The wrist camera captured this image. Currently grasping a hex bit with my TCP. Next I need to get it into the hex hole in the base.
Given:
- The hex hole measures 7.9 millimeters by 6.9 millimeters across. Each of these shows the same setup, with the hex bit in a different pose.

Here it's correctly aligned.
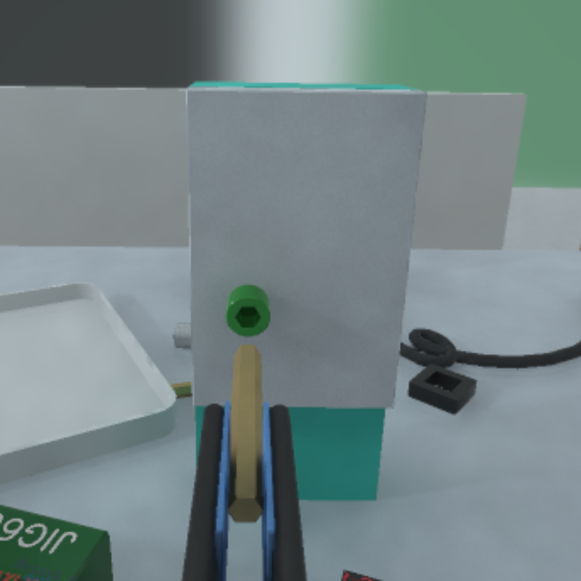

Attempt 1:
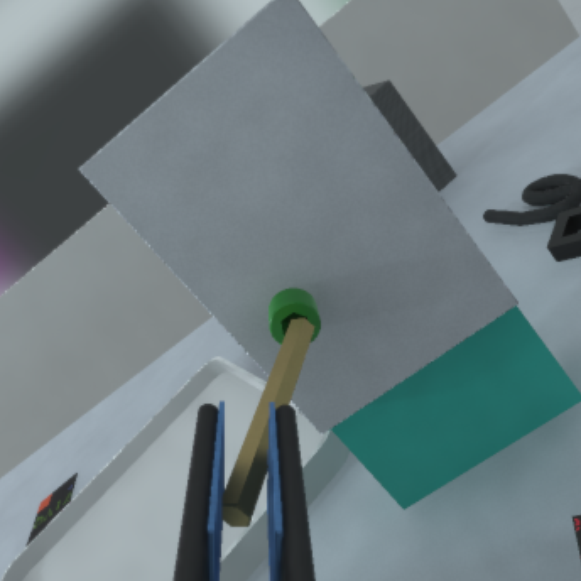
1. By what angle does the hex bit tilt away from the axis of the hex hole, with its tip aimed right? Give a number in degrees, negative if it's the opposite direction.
18

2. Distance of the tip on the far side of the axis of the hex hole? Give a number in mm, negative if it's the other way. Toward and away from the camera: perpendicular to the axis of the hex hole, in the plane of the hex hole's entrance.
-0.3

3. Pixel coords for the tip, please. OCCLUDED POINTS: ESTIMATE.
[301, 327]

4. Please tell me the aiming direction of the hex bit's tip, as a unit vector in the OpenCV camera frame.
[0.28, -0.50, 0.82]

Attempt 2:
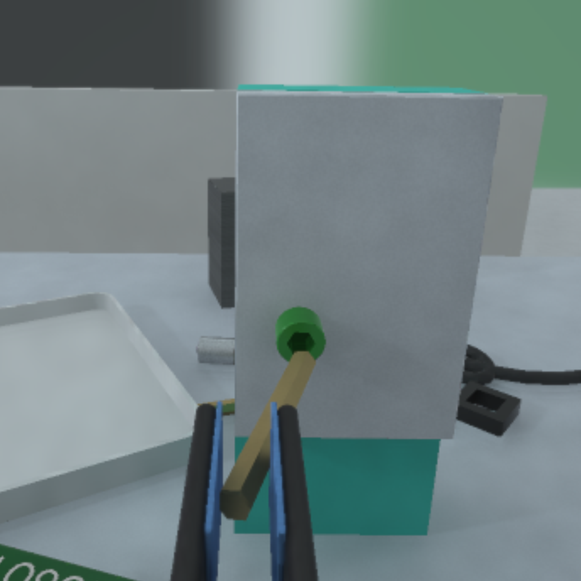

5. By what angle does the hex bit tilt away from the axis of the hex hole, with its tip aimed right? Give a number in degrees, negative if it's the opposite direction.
17

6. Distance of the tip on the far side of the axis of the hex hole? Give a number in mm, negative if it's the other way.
1.3

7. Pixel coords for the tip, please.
[303, 361]

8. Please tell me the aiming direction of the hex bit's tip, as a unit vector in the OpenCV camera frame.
[0.30, -0.29, 0.91]
